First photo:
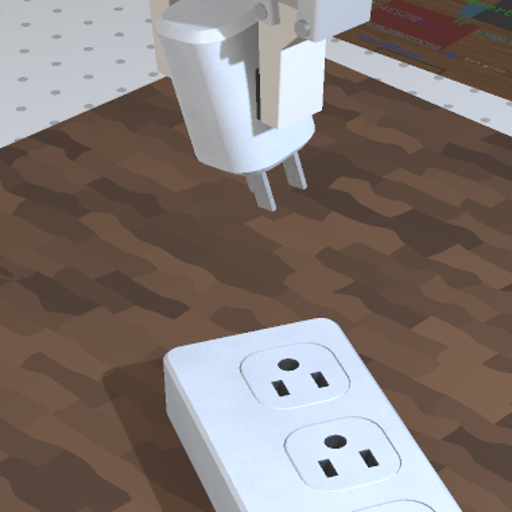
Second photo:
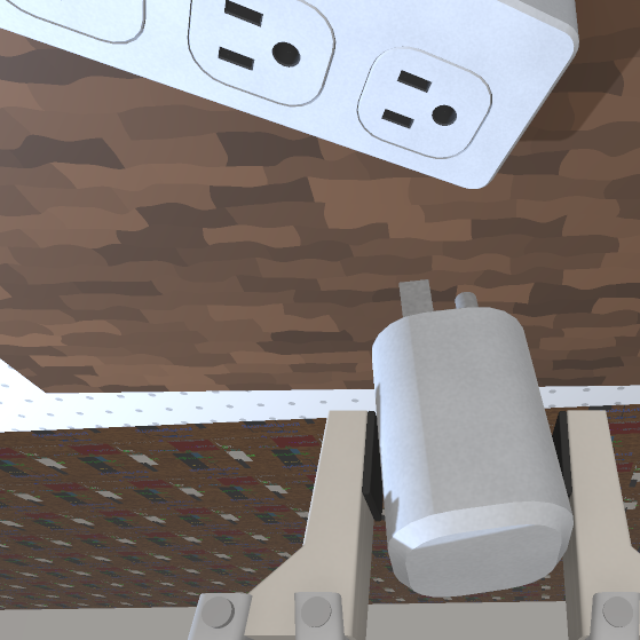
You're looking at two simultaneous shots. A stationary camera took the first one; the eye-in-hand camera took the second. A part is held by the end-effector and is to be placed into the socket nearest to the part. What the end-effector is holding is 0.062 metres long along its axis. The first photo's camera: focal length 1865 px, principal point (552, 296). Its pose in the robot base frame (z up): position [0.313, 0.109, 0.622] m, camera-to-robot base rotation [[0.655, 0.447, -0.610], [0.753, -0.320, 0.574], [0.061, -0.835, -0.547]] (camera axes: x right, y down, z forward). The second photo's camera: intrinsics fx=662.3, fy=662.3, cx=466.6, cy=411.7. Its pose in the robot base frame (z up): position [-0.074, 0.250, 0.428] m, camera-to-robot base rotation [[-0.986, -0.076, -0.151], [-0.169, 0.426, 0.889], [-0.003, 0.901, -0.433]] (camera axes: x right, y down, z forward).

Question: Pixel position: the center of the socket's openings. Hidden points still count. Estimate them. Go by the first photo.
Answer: (294, 374)

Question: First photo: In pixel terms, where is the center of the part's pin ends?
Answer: (271, 193)

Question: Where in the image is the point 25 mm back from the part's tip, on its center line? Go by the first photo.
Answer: (249, 120)

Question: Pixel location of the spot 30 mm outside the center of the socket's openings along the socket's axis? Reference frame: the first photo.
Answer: (293, 294)

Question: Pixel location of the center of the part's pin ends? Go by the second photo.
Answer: (439, 301)

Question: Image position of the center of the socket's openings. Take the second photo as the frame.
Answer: (424, 107)

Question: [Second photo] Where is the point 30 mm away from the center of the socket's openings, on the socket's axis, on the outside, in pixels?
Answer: (420, 193)

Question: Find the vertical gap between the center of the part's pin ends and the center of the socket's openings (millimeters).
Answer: 64.2

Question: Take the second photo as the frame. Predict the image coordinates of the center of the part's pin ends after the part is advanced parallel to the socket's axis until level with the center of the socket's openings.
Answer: (444, 98)

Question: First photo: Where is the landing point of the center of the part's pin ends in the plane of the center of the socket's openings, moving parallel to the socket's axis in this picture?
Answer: (275, 371)

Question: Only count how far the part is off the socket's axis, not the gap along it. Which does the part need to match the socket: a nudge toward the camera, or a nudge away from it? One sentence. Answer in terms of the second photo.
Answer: It needs a nudge away from the camera.

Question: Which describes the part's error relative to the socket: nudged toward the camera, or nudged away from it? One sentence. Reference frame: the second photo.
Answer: It's nudged toward the camera.

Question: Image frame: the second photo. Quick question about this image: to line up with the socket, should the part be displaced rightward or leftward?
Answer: It should be displaced leftward.

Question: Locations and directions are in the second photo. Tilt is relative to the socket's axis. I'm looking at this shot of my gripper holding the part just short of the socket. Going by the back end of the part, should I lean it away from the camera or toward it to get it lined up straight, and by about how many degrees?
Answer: Away from the camera, 11°

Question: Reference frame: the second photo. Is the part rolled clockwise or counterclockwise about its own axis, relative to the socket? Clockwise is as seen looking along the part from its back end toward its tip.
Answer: Counterclockwise

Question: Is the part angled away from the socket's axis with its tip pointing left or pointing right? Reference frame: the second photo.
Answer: Left

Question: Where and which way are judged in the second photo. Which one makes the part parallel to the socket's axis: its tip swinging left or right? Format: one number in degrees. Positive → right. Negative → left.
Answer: 8

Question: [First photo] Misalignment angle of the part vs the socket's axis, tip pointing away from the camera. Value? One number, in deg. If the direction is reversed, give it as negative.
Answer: 0
